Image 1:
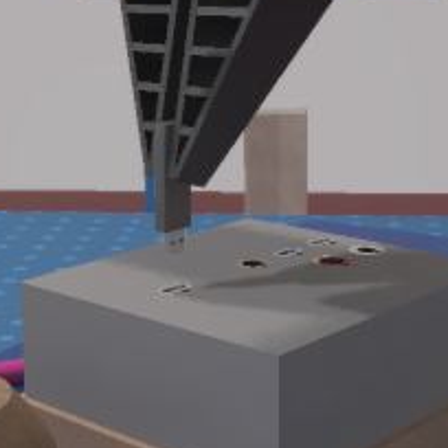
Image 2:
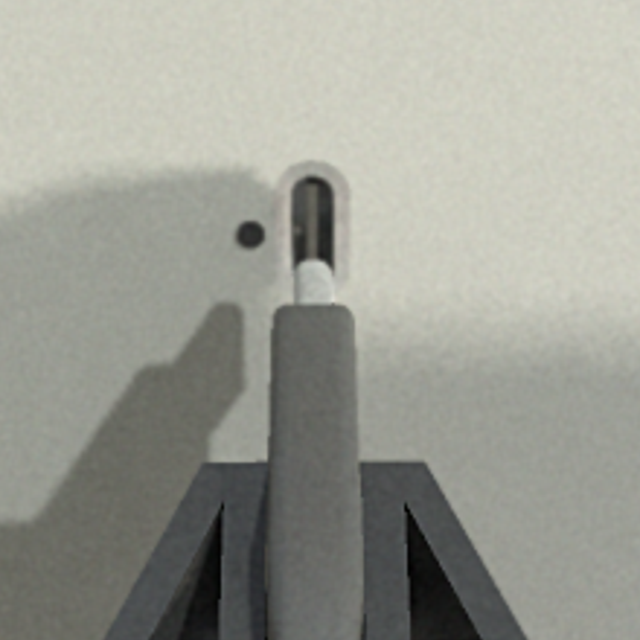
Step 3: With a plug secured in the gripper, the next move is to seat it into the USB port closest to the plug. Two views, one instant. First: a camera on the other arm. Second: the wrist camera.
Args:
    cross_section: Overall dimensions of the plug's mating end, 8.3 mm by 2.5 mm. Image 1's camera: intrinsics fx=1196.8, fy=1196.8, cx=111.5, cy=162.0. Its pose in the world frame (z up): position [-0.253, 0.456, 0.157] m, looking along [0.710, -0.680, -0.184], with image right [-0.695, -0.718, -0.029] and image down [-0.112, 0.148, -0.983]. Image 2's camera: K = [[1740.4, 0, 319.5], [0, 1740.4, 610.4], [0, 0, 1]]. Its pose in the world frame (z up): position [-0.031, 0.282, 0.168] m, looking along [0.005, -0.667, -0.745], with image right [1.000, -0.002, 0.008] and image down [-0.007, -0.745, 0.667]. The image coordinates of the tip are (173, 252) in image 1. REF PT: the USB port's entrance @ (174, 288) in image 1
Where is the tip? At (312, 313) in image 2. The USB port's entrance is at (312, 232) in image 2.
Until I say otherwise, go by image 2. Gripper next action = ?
It's lined up and straight, so push it straight in.
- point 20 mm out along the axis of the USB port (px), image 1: (173, 219)
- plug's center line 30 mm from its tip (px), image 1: (171, 146)
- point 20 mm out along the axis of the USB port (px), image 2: (314, 397)
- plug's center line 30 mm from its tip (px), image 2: (314, 619)
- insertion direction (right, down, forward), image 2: [-0.01, -0.67, 0.75]
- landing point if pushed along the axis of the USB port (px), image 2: (312, 233)
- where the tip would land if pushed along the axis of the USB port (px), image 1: (174, 288)
